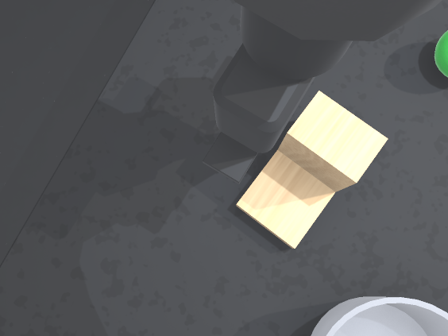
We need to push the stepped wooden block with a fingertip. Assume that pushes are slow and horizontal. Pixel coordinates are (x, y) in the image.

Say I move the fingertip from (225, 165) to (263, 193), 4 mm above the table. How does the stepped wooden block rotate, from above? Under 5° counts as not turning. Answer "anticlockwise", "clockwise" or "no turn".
anticlockwise

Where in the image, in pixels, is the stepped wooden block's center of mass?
(315, 160)

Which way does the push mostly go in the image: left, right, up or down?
right
